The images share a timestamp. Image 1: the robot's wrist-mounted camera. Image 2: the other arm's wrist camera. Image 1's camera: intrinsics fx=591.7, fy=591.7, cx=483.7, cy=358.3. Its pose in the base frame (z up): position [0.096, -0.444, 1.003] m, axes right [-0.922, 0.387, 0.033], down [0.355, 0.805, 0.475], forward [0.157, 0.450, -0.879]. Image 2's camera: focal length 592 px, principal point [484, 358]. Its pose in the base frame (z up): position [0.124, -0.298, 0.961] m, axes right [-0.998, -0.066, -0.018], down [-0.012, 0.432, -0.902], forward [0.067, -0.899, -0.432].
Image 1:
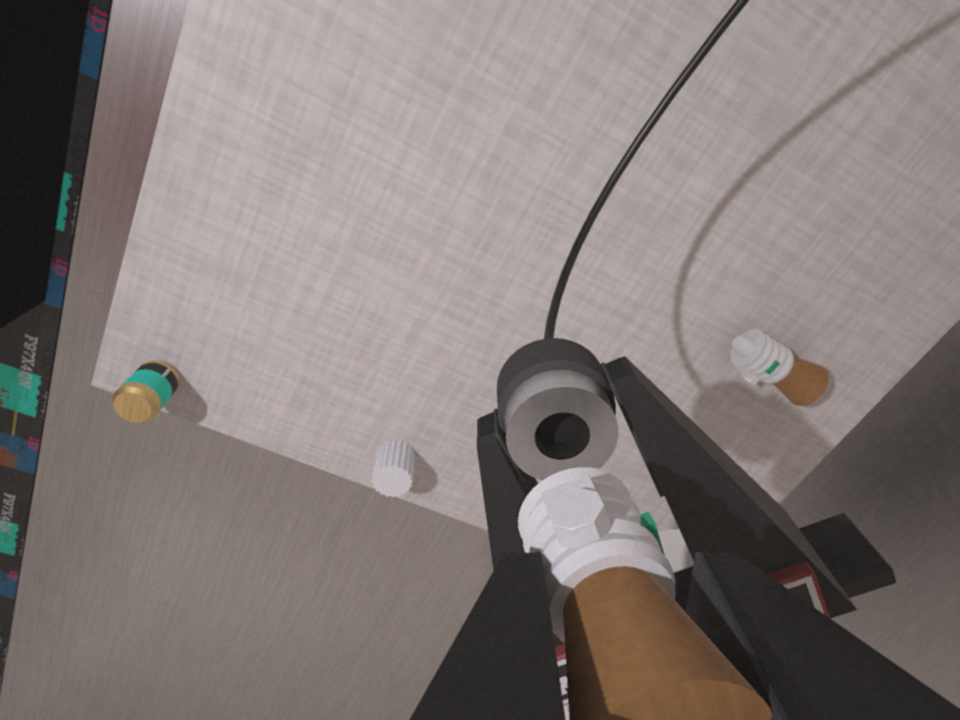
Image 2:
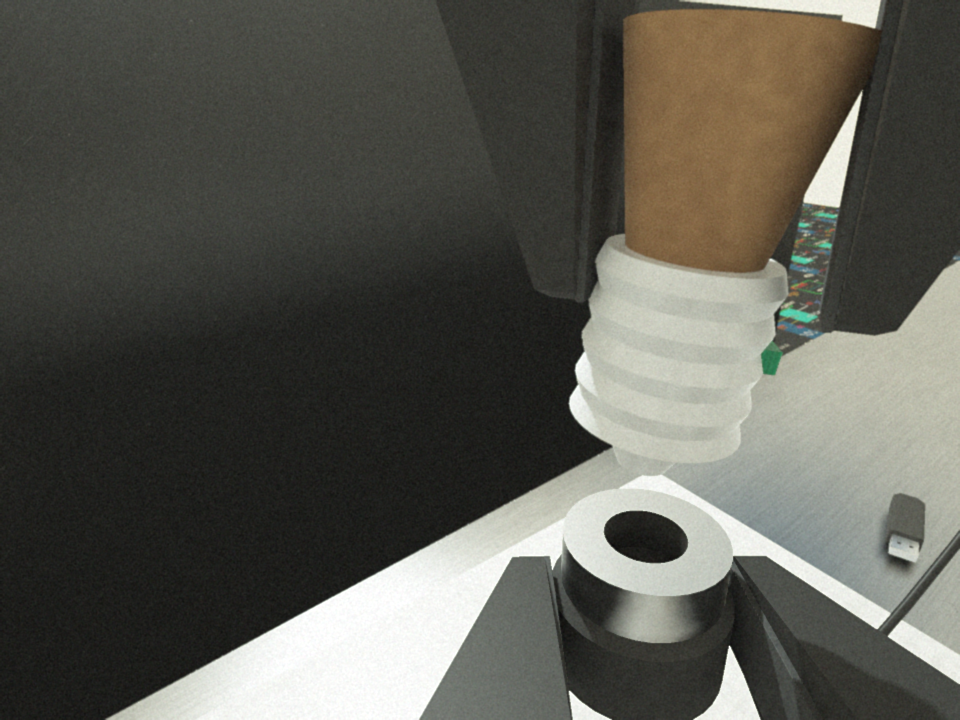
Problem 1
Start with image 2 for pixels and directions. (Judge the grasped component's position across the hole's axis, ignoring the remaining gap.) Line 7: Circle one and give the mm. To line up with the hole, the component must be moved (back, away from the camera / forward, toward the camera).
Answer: Back, away from the camera, 3.7 mm
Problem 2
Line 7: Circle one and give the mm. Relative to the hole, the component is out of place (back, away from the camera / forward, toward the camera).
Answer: Forward, toward the camera, 3.7 mm
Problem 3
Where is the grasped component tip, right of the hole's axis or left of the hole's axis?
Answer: Left
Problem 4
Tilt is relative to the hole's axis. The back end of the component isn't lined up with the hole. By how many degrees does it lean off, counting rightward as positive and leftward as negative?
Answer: +7°
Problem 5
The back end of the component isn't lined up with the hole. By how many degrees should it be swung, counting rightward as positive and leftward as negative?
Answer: -7°
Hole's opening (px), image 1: [562, 436]
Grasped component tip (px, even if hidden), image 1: [565, 493]
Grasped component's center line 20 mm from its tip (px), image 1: [596, 566]
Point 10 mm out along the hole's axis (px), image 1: [568, 463]
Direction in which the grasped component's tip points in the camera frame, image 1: [-0.13, -0.40, 0.91]
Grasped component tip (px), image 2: [641, 461]
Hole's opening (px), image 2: [645, 535]
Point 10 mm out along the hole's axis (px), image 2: [651, 477]
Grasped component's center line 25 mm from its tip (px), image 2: [686, 281]
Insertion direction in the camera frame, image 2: [0.01, 0.93, 0.37]
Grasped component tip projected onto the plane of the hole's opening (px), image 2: [632, 549]
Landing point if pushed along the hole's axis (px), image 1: [557, 451]
